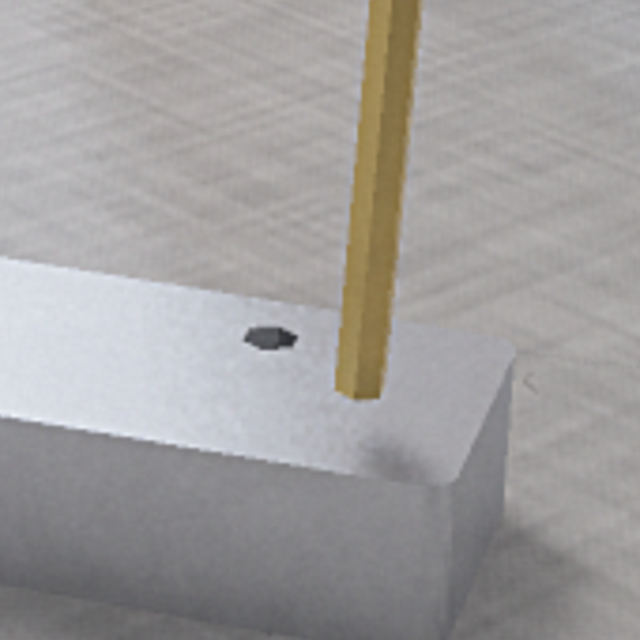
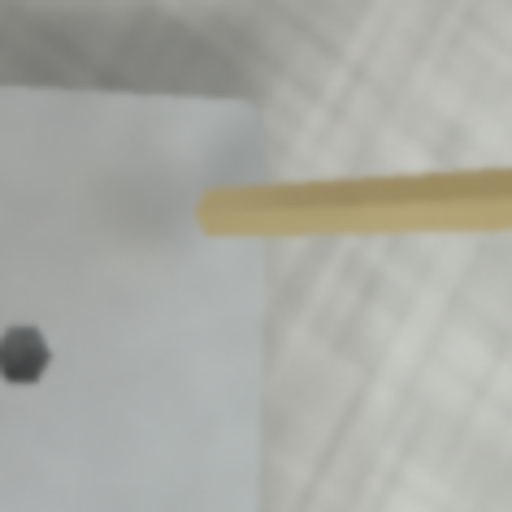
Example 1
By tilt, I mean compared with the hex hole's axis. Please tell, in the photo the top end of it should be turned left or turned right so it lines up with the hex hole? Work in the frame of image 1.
left
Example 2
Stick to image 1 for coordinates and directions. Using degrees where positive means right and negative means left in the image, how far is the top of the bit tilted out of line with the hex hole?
1.7°
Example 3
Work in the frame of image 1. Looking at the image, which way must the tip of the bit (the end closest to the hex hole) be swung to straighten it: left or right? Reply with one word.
right
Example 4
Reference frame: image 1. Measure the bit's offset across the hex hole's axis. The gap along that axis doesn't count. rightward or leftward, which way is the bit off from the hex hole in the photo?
rightward
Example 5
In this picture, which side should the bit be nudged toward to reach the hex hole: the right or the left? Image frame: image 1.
It should be nudged toward the left.
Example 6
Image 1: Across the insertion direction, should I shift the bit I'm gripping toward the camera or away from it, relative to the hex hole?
I should shift it away from the camera.
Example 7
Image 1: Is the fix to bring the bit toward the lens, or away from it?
Away from the lens, 19.7 mm.
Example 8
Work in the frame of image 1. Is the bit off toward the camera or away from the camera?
toward the camera
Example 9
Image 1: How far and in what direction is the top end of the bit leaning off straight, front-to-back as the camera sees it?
3.6° toward the camera
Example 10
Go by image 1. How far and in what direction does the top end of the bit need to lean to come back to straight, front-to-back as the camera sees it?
3.6° away from the camera
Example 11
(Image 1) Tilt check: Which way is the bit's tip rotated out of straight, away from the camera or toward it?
The tip is rotated 3.6° away from the camera.
